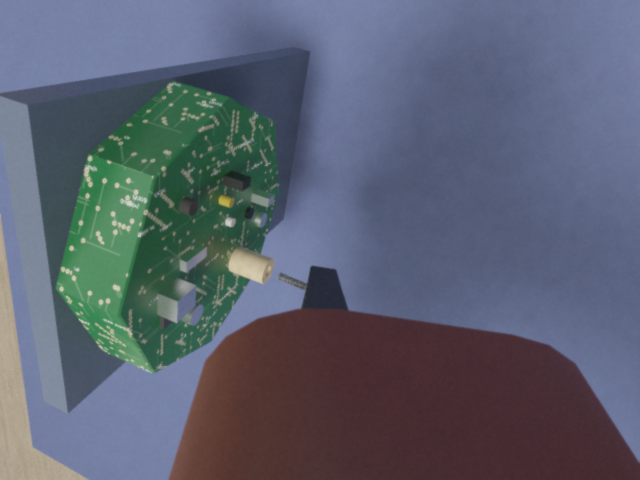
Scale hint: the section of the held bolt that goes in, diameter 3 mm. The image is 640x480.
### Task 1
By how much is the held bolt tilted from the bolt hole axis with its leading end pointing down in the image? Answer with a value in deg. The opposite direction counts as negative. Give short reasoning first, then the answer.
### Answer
Leading end at (279, 275)
10 mm back along its center line: (302, 285)
If it were straight, that would be at (303, 285)
The difference has a component of 1.0 px down in the image
At about 2.71 px/mm, that's 1.0 / 2.71 = 0.4 mm
Its back end leans asin(0.4 / 10) = 2° that way, so its leading end points up in the image
Answer: -2
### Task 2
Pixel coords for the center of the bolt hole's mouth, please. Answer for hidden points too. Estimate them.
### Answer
(268, 271)
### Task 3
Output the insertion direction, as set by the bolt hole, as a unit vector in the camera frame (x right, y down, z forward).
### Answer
[-0.92, -0.32, 0.23]
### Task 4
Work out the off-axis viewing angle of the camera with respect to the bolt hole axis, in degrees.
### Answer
72°
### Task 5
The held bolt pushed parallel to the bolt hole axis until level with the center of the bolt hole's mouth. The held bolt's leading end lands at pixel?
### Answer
(268, 271)
